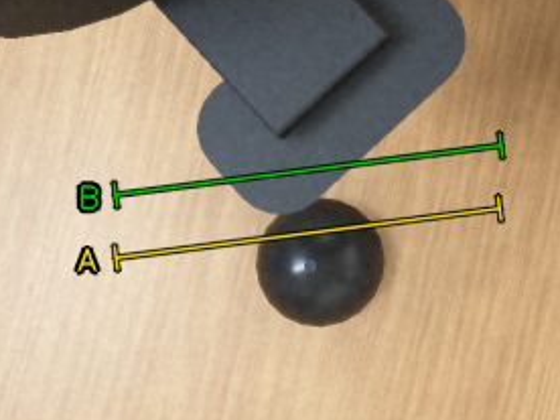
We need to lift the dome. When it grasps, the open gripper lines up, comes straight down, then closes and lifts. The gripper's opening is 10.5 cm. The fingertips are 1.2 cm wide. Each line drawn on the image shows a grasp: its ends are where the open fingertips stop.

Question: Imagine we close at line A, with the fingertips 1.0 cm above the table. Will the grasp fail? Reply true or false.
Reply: true
